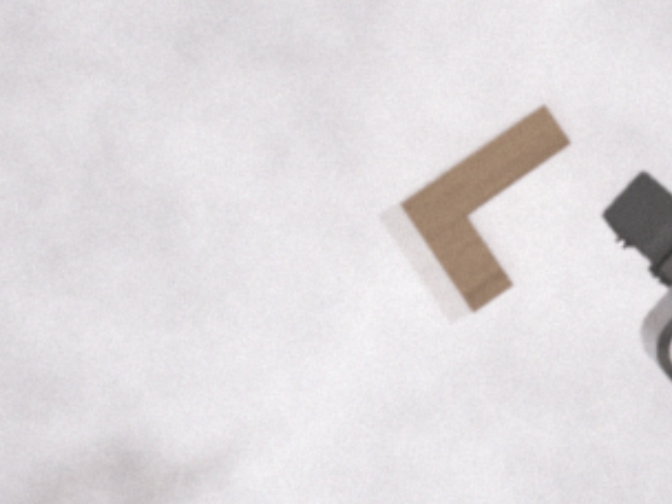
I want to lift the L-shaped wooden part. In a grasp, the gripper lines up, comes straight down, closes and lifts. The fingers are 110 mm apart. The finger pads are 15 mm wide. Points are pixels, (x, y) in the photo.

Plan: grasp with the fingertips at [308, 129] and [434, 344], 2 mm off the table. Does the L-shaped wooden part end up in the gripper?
No
